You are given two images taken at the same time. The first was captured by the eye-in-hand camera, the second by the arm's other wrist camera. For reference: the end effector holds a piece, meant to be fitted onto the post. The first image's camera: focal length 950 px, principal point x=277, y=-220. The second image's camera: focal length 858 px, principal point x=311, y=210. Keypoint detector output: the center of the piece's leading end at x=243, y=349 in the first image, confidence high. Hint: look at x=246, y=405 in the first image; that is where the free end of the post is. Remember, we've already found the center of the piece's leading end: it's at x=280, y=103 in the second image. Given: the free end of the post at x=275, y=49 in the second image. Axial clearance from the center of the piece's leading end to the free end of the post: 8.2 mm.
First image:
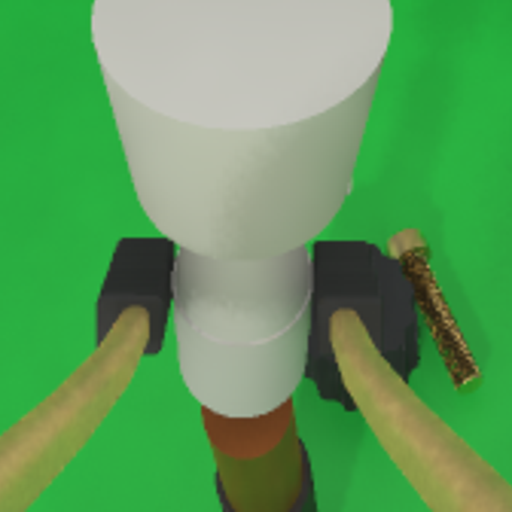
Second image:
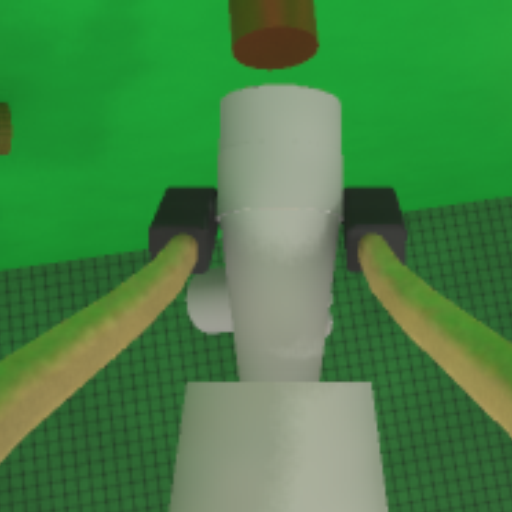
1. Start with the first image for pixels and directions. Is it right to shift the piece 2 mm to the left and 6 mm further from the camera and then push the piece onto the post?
No. That move goes the wrong way. Swing the piece's back end 7° to the left and 5° nearer to the camera, pivoting on its leading end. Move the piece 2 mm to the left and 6 mm nearer to the camera. Then slide it straight on.
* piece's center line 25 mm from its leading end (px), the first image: x=242, y=263
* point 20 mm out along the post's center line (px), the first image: x=235, y=358
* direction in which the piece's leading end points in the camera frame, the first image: [-0.02, 0.86, 0.51]
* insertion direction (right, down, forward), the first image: [0.07, 0.79, 0.61]
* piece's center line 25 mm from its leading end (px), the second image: x=280, y=235
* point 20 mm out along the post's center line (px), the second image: x=284, y=149
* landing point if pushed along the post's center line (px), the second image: x=276, y=64
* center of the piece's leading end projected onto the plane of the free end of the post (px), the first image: x=247, y=368

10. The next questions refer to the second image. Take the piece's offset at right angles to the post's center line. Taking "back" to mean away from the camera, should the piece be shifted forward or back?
forward

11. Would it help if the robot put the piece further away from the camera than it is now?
No
